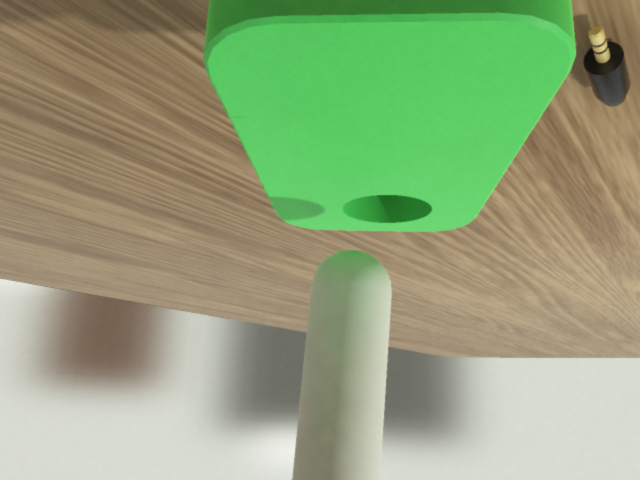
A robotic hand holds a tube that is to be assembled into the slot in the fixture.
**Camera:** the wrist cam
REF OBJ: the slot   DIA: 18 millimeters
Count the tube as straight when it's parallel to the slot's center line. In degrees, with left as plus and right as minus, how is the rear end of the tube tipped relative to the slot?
+3°

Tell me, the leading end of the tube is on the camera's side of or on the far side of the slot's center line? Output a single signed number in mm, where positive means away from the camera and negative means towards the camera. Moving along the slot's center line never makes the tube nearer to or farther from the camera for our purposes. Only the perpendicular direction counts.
-1

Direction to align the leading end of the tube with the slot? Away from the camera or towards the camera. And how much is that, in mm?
away, 1 mm
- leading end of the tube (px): (354, 251)
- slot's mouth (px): (386, 210)
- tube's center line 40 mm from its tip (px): (336, 469)
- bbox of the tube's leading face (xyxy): [346, 249, 362, 253]
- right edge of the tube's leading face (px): (362, 252)
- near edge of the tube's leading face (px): (354, 250)
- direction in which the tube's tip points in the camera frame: [0.09, -0.96, 0.25]

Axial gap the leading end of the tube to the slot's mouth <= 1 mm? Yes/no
no
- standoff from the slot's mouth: 9 mm
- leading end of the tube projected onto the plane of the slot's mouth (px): (355, 207)
